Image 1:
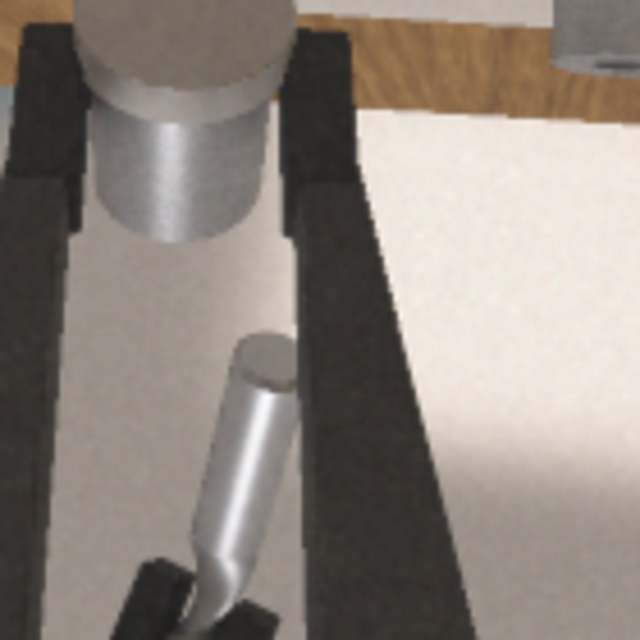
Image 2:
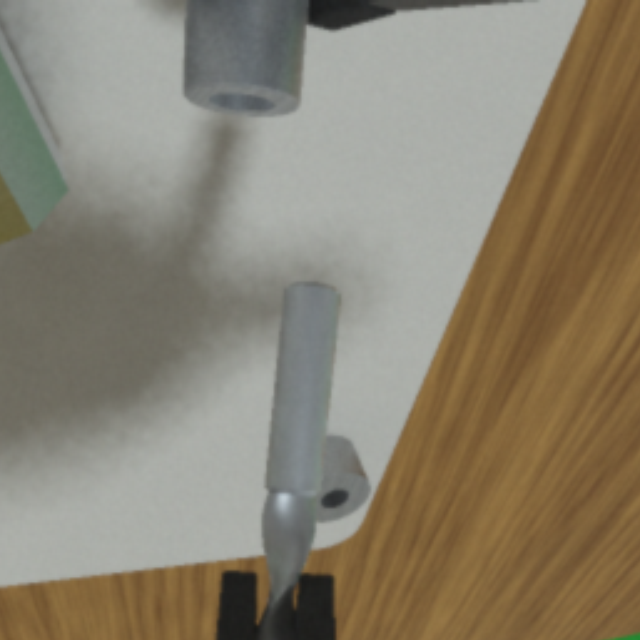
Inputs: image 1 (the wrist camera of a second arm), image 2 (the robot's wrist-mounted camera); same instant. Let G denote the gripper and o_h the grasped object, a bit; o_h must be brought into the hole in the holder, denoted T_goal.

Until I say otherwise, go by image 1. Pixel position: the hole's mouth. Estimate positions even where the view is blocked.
x=177, y=177
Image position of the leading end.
x=274, y=356
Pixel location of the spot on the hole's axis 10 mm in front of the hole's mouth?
x=175, y=236
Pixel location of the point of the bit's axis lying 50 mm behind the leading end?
x=207, y=609
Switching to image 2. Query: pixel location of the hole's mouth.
x=241, y=102
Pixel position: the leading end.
x=313, y=287
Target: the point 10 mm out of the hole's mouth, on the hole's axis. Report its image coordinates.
x=237, y=178
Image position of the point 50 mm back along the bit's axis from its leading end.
x=281, y=594
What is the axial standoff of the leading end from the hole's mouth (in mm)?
24.4 mm
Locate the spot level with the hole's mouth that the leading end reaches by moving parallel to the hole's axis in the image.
x=329, y=110
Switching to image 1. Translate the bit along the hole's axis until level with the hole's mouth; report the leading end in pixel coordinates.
x=293, y=223
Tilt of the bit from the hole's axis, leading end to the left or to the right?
Right
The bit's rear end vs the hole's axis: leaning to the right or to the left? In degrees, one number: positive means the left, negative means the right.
6
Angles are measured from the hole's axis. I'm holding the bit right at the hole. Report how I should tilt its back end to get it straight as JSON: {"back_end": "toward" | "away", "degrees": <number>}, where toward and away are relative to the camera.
{"back_end": "away", "degrees": 11}
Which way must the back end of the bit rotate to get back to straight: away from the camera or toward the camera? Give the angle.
Away from the camera, 11°
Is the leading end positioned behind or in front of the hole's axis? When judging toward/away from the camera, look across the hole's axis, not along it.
In front
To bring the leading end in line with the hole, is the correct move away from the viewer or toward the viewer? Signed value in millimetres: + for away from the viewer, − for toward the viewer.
4.6
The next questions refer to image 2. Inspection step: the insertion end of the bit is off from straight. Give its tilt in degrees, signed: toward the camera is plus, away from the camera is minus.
-12°
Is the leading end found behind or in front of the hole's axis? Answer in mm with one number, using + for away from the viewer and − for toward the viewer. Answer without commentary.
0.1
